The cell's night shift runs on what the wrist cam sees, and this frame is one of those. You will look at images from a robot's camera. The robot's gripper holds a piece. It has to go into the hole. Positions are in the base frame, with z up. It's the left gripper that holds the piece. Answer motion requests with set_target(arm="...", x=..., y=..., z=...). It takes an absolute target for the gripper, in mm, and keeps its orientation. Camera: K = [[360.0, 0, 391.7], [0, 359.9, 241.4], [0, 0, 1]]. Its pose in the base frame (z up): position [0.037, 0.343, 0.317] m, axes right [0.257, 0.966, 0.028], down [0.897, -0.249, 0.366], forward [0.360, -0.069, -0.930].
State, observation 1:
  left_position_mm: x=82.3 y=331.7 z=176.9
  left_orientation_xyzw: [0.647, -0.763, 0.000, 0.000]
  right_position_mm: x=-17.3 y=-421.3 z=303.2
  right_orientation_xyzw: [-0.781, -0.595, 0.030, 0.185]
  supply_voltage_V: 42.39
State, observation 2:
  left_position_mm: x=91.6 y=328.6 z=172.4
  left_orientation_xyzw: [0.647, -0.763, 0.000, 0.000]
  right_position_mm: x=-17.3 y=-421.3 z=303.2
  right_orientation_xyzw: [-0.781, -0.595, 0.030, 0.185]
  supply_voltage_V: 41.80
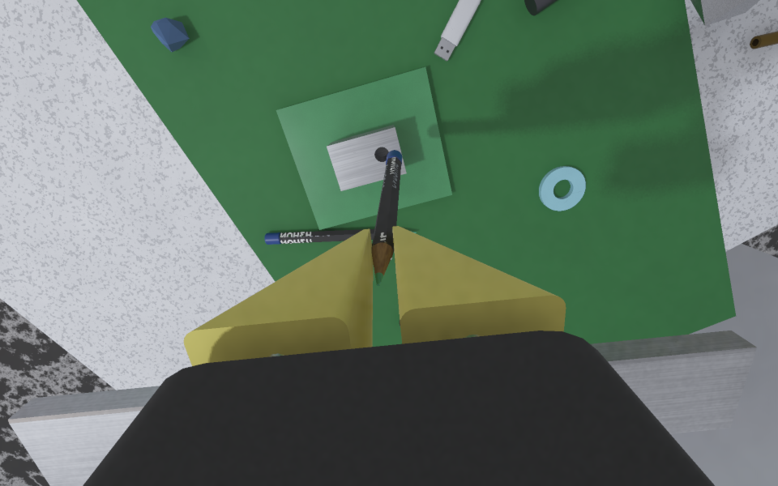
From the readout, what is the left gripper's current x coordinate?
91.6

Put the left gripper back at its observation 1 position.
set_target(arm="left", x=82.3, y=331.7, z=176.9)

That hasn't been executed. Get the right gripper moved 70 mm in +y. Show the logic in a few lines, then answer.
Now at x=-17.3 y=-421.3 z=303.2
Move by x=0.0 y=70.0 z=0.0
x: -17.3 + 0.0 = -17.3
y: -421.3 + 70.0 = -351.3
z: 303.2 + 0.0 = 303.2
Answer: set_target(arm="right", x=-17.3, y=-351.3, z=303.2)

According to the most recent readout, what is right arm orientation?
[-0.781, -0.595, 0.030, 0.185]

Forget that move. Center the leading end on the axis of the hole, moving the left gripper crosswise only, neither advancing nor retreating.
set_target(arm="left", x=91.5, y=319.6, z=172.4)
